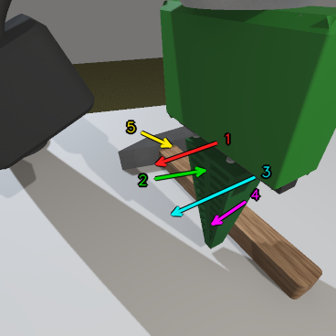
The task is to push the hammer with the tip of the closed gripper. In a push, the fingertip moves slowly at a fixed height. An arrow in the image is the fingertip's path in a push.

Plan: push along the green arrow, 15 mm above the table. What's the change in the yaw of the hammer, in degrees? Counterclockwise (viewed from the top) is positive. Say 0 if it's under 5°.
27
